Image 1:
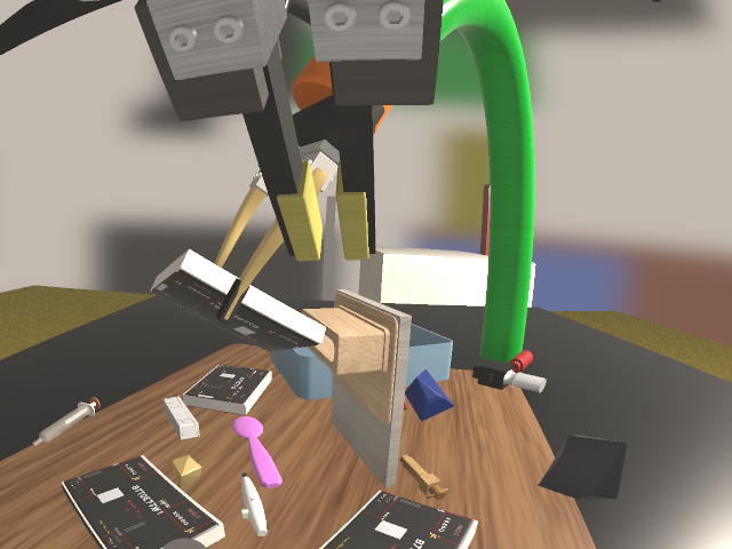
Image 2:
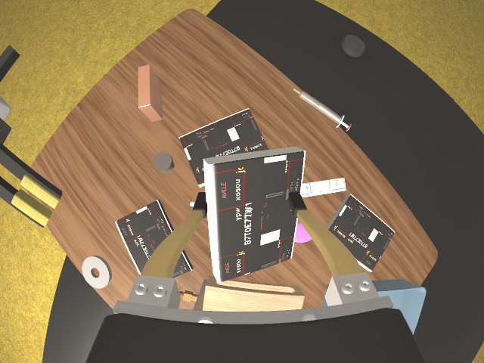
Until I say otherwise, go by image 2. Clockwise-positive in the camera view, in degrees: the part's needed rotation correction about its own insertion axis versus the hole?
24.1°
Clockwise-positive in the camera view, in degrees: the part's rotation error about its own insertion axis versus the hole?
-24.1°
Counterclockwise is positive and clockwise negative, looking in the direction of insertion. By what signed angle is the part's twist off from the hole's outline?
+24.1°
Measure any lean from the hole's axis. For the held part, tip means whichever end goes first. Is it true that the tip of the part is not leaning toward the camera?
Yes
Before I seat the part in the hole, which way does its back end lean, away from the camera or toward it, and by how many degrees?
Toward the camera, by 30.5 degrees.
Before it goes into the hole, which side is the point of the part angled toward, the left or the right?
It's angled toward the right.
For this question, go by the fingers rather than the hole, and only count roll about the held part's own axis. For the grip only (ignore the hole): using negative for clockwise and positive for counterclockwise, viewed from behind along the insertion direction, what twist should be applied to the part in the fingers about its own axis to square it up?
-24.1°
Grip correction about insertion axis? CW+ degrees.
+24.1°
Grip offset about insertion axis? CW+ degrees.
-24.1°
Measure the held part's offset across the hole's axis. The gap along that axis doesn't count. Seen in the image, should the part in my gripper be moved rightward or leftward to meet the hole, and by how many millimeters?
Rightward, 4 mm
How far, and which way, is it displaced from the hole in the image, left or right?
4 mm left
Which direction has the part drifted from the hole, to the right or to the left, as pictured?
It has drifted to the left.
